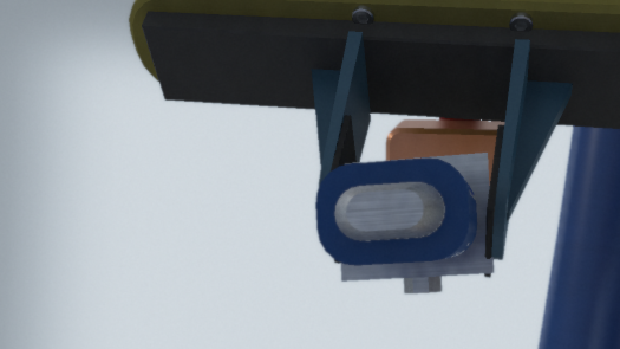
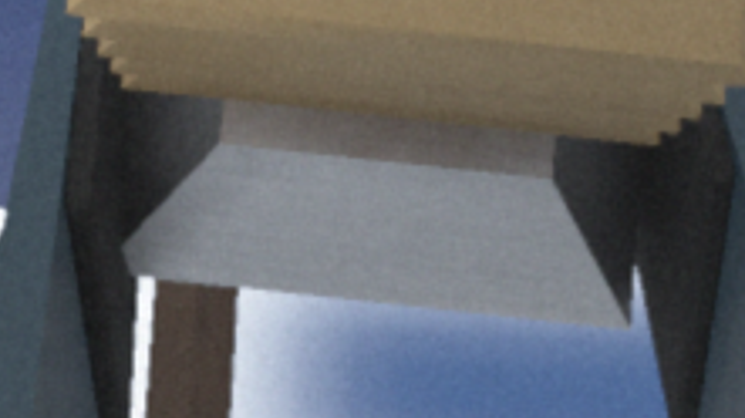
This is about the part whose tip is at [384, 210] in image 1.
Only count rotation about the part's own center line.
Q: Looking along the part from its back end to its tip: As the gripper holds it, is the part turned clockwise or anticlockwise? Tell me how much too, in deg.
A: 8 degrees clockwise
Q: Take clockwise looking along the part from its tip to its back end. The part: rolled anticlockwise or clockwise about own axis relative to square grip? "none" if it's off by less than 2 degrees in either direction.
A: anticlockwise
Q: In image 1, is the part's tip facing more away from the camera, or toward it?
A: toward
